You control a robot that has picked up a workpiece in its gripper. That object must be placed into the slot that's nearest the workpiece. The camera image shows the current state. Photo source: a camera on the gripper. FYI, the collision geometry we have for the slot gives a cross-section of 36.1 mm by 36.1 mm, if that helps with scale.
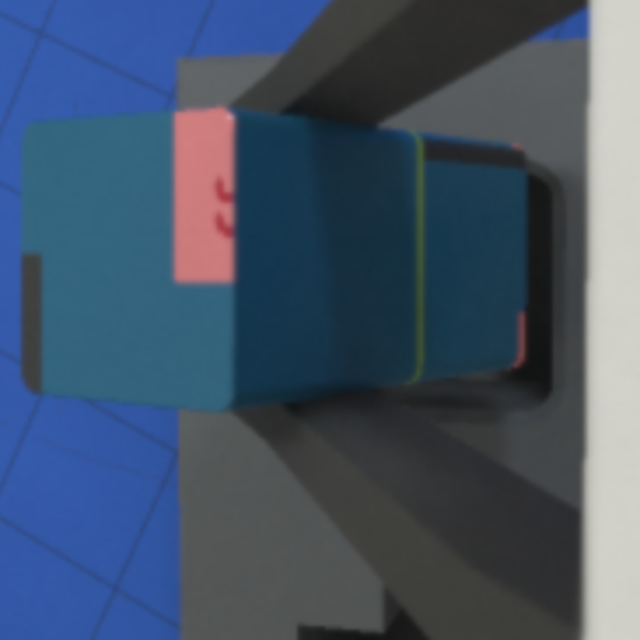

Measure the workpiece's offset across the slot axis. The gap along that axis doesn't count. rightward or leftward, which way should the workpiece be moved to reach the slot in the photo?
leftward

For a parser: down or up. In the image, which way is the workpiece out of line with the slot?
up

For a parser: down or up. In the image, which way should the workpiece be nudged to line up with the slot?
down

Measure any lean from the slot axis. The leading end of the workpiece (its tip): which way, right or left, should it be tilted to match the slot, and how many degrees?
Left, 19°
